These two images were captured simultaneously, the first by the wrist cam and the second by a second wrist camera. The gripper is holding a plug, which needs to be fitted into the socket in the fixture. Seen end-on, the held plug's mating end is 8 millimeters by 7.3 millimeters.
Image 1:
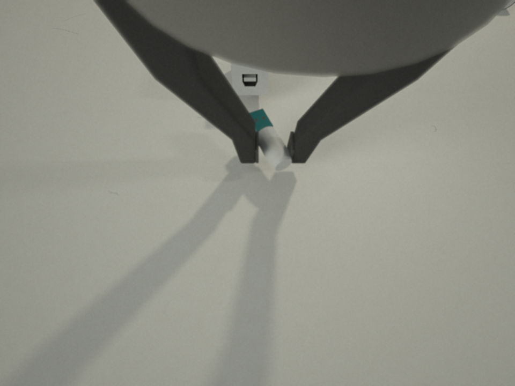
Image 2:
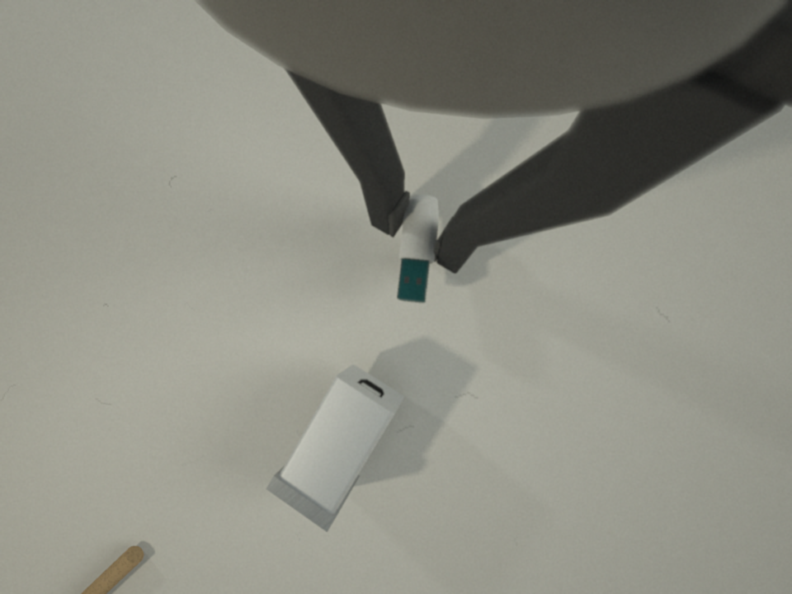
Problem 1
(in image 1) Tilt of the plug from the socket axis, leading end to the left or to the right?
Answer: Left
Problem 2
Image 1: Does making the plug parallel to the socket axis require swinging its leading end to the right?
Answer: Yes
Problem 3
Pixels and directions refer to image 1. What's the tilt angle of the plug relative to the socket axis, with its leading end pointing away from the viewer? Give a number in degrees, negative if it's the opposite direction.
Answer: -7
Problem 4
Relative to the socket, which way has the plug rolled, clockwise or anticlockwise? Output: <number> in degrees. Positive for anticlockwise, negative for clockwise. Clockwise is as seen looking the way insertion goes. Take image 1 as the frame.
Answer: 0
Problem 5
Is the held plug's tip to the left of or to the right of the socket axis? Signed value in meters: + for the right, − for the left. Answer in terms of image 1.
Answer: 0.0028
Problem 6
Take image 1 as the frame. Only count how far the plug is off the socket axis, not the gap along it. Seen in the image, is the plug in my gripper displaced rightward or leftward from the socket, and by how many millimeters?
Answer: Rightward, 2.8 mm
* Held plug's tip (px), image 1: [254, 115]
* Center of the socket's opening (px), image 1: [249, 80]
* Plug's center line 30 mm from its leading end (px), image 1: [282, 163]
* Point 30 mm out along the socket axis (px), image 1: [249, 118]
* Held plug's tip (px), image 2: [411, 301]
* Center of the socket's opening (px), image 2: [372, 387]
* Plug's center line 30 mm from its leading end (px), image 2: [423, 201]
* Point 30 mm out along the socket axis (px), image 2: [423, 300]
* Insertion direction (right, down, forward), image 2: [-0.50, 0.86, 0.11]
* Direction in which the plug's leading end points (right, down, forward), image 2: [-0.12, 0.99, -0.08]
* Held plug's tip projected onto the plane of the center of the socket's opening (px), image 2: [364, 381]
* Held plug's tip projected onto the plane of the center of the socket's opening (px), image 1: [255, 80]
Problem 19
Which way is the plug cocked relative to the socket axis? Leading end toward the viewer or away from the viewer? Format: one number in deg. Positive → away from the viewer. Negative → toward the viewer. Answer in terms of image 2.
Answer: -10
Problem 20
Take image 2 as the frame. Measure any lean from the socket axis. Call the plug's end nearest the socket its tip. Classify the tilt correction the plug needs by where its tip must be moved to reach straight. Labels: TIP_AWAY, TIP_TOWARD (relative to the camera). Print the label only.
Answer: TIP_AWAY
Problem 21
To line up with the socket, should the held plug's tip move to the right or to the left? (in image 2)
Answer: Right
